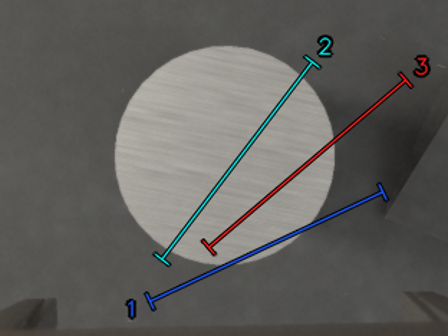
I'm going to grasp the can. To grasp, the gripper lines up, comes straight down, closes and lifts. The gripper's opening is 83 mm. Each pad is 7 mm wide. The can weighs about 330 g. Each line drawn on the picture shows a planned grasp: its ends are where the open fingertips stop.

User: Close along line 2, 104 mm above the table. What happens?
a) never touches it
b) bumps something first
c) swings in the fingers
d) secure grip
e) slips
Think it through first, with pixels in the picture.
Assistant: Open fingertips: (161, 259) and (312, 62)
Way in: clear.
The fingers overlap it by 18 mm from their tips.
Width at the pads: 65 mm
Once gripped, the pads press on it head-on.
Weight: about 330 g
Center of mass: (217, 140), 6 mm horizontally from the middle of where it's gripped
The pads can hold that.
Answer: d
